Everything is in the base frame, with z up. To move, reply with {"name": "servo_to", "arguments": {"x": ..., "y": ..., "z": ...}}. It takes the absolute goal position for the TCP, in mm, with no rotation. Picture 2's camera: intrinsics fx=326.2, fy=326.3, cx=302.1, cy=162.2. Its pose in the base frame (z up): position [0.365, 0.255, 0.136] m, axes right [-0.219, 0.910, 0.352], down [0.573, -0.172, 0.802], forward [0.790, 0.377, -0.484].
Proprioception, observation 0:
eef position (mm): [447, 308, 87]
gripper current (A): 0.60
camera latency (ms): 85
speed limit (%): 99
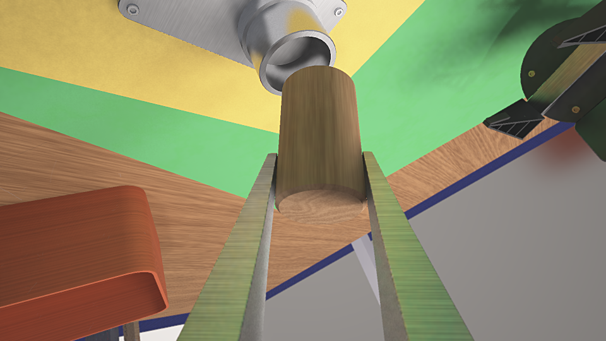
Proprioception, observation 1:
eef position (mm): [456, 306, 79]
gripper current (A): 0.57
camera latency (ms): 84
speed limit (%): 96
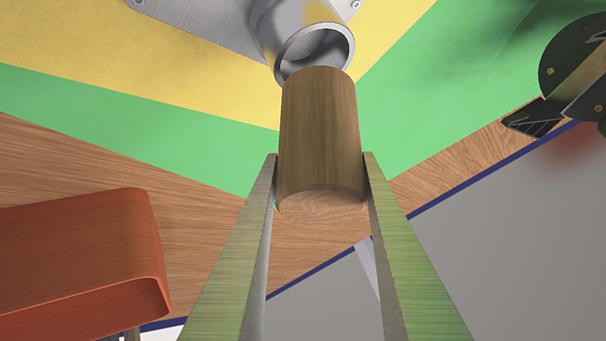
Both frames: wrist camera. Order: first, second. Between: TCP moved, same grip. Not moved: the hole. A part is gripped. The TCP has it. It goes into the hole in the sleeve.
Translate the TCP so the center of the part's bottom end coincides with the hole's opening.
{"name": "servo_to", "arguments": {"x": 453, "y": 310, "z": 64}}
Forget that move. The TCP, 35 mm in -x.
{"name": "servo_to", "arguments": {"x": 421, "y": 306, "z": 79}}
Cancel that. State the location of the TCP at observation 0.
[447, 308, 87]
